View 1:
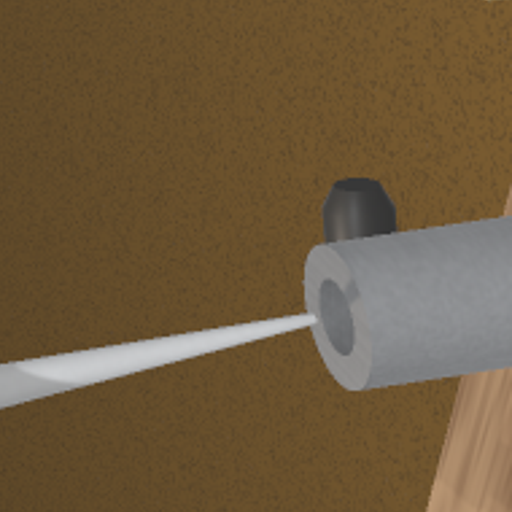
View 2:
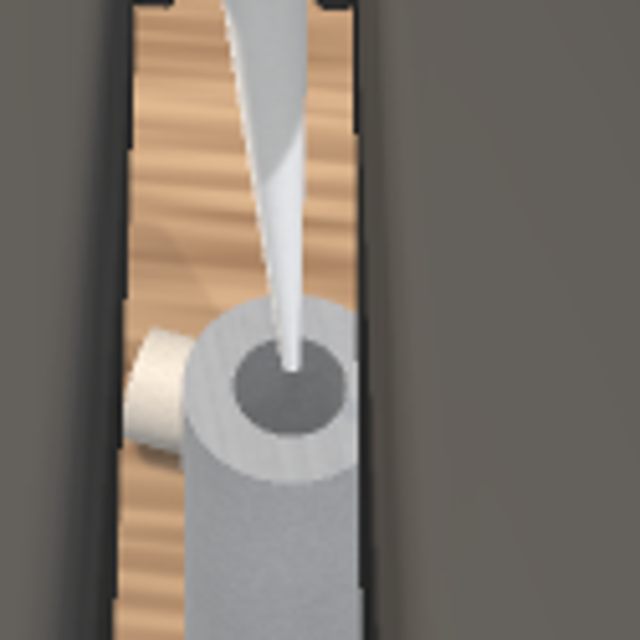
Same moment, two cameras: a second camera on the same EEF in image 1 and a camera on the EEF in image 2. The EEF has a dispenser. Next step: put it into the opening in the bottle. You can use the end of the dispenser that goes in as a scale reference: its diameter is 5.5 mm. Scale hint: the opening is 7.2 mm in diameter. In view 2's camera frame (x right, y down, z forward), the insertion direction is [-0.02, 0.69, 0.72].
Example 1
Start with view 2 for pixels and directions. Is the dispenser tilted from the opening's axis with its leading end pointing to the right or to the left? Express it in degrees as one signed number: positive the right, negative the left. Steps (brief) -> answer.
Leading end at (290, 364)
30 mm back along its center line: (271, 83)
If it were straight, that would be at (300, 69)
The difference has a component of 28.9 px to the left
At about 17.96 px/mm, that's 28.9 / 17.96 = 1.6 mm
Its tail end leans asin(1.6 / 30) = 3° that way, so its leading end points to the right
Answer: 3
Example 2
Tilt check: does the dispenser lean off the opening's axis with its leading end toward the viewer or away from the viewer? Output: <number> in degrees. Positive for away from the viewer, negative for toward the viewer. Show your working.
If it were straight, the dispenser would be seen about 32° from end-on
It's seen about 31° from end-on
Its tail end leans 32 - 31 = 1° toward the viewer, so its leading end points away from the viewer
Answer: 1
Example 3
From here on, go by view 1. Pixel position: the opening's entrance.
(336, 317)
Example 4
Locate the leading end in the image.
(313, 318)
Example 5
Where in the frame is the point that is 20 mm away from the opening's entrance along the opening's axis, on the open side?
(127, 348)
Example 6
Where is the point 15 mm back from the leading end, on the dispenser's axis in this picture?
(159, 351)
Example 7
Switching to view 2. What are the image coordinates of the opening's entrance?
(290, 386)
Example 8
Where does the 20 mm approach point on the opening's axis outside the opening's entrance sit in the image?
(296, 200)
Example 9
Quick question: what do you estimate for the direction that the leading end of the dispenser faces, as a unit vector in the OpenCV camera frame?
[0.03, 0.67, 0.75]
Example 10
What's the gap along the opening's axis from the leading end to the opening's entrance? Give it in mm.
2.0 mm
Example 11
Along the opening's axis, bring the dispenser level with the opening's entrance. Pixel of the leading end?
(290, 381)
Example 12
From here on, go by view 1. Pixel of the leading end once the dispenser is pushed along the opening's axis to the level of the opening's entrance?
(334, 315)
